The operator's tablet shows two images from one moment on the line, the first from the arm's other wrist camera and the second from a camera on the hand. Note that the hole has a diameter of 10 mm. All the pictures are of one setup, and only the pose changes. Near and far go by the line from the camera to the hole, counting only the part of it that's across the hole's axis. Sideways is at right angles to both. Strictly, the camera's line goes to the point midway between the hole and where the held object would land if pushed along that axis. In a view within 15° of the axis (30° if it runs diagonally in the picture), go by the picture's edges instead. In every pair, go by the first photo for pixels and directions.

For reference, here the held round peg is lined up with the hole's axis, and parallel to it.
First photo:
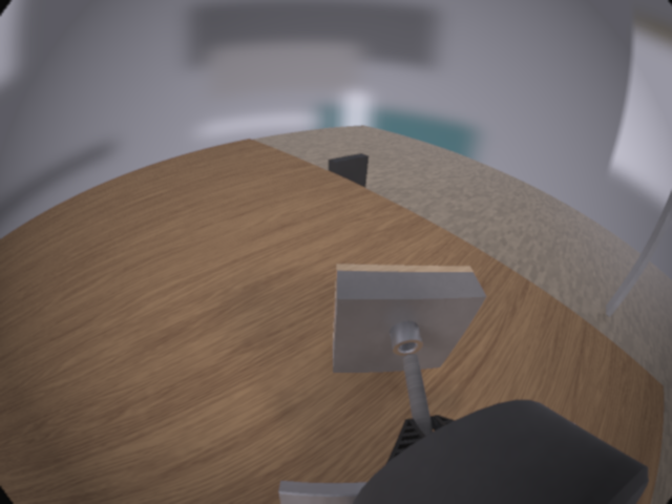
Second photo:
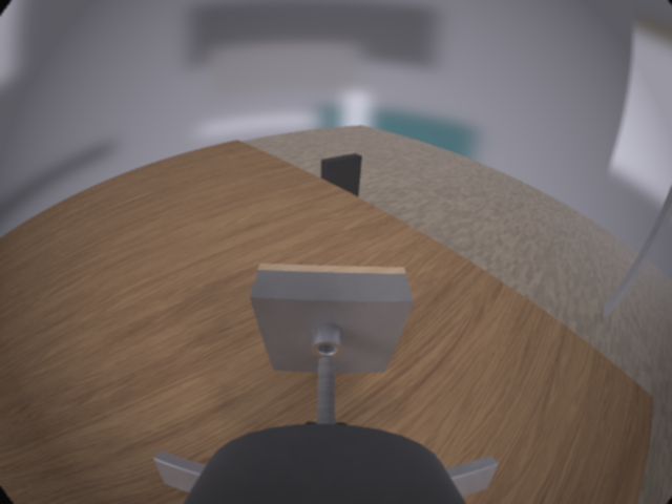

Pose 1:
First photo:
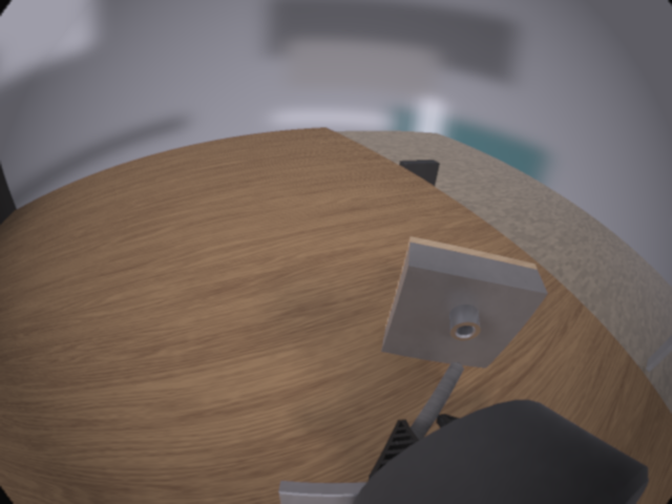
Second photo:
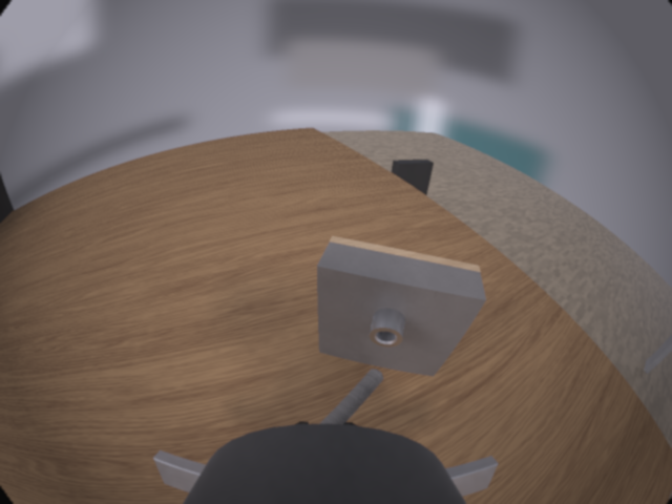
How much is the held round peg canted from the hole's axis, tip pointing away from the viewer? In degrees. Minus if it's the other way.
10
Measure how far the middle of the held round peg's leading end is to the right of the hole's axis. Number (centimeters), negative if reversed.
-0.5
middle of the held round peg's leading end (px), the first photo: (457, 365)
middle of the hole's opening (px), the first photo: (465, 331)
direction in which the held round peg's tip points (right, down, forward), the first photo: [0.65, -0.46, 0.61]

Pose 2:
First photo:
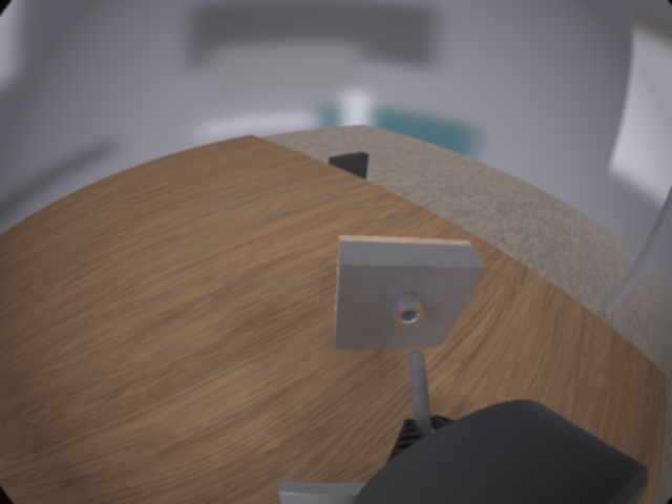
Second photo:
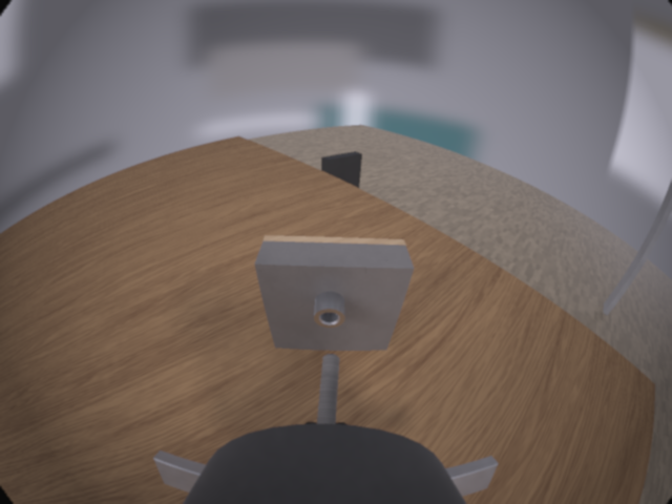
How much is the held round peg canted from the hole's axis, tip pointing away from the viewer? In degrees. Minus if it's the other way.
-4
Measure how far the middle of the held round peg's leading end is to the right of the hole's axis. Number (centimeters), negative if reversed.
-0.1
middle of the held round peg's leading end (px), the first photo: (415, 352)
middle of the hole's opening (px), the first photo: (409, 317)
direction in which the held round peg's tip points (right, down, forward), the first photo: [0.05, -0.68, 0.73]

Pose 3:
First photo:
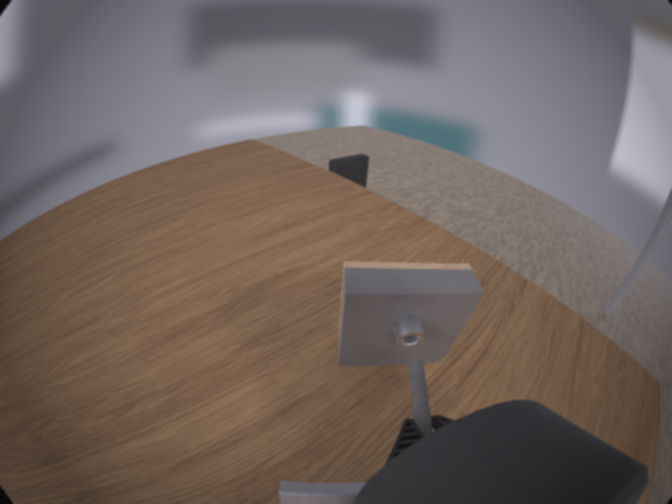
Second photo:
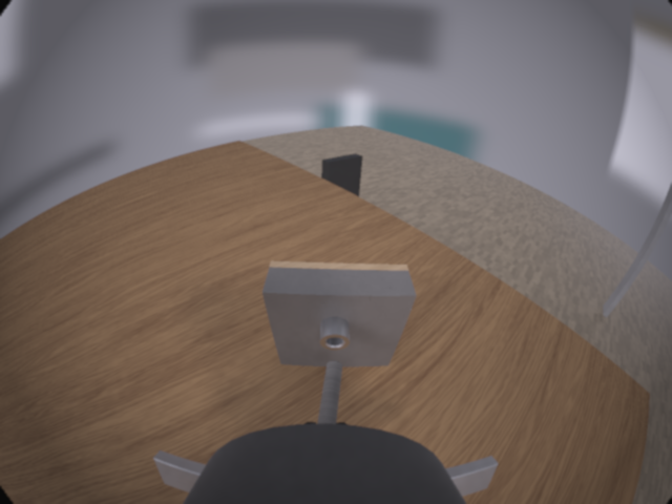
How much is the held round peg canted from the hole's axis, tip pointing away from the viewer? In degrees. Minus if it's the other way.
9
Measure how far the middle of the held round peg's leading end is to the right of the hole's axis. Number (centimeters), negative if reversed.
0.0
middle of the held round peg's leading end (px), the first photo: (415, 360)
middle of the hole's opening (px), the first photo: (411, 340)
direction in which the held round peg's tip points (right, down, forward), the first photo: [0.09, -0.50, 0.86]

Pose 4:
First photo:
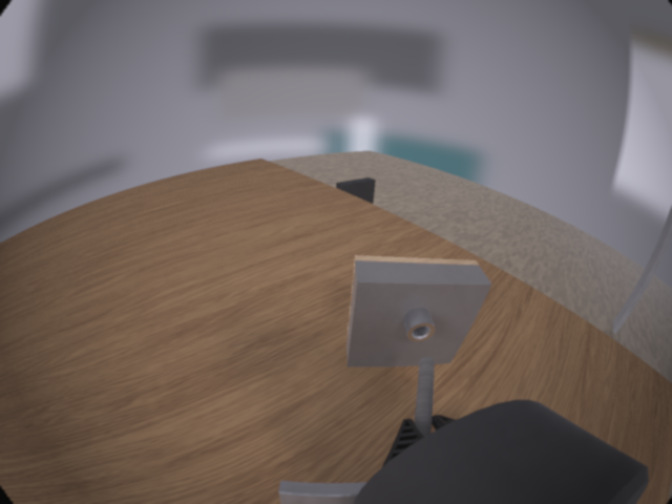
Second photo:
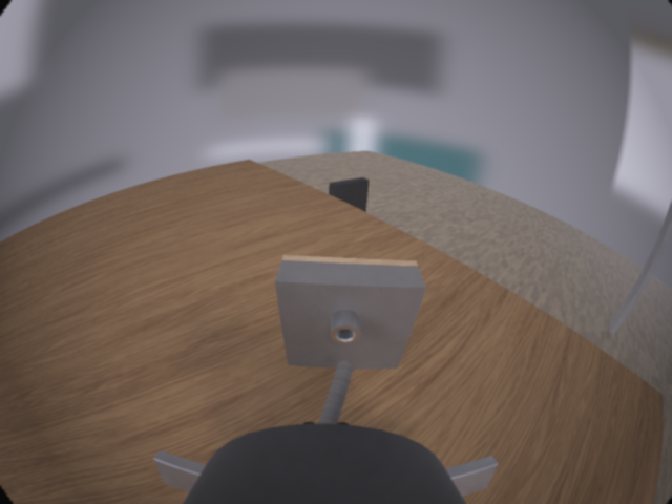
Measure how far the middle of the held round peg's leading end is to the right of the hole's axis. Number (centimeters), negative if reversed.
-0.1
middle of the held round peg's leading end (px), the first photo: (426, 359)
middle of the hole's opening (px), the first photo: (421, 332)
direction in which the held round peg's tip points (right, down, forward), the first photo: [0.25, -0.51, 0.82]
